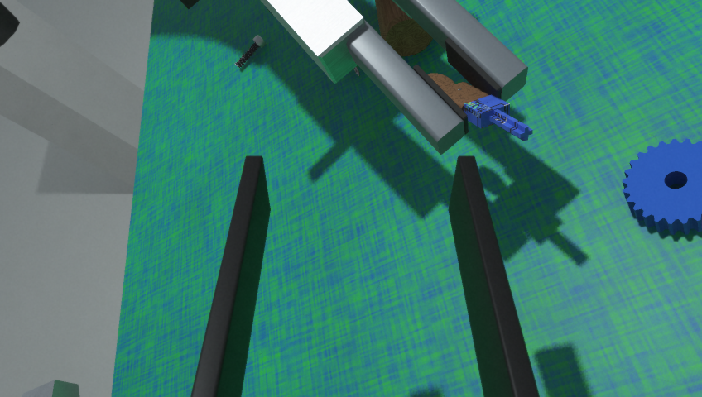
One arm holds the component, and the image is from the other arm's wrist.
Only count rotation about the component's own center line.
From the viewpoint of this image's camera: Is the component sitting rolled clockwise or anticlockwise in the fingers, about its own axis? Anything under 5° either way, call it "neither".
Clockwise
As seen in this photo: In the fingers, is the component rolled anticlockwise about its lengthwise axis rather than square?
No
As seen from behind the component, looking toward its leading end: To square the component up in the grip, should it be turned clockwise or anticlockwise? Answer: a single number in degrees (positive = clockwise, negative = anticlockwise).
25.5
